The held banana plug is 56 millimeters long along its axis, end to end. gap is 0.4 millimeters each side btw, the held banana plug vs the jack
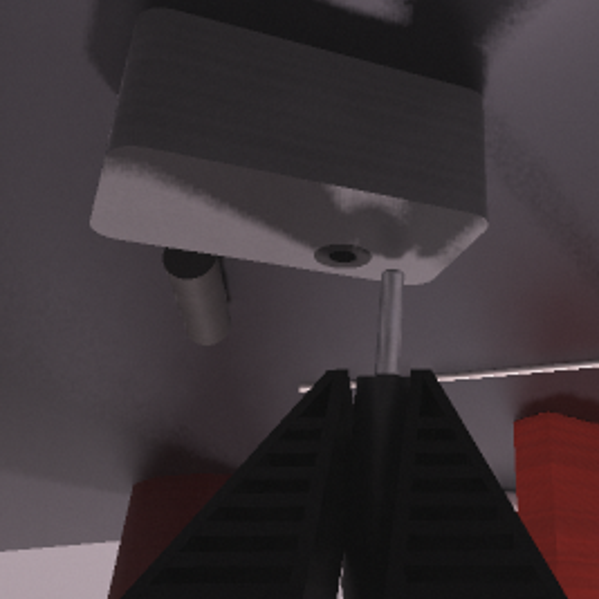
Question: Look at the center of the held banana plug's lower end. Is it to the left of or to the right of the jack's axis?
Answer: Right
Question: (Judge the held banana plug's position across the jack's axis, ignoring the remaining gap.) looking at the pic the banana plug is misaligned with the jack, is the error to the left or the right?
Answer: to the right
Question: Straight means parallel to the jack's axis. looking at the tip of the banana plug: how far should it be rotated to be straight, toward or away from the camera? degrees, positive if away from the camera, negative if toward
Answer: +12.5°
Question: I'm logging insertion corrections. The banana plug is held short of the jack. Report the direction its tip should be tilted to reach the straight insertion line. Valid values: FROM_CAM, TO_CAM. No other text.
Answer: FROM_CAM
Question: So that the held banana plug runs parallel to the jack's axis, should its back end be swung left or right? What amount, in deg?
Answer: 1.7 degrees right
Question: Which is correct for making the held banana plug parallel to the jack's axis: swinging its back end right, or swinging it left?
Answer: Right
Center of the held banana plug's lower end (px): (393, 270)
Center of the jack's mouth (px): (343, 256)
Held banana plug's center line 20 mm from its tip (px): (385, 390)
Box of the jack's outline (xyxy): [329, 250, 356, 262]
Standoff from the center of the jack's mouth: 3 mm
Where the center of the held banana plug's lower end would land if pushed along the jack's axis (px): (393, 257)
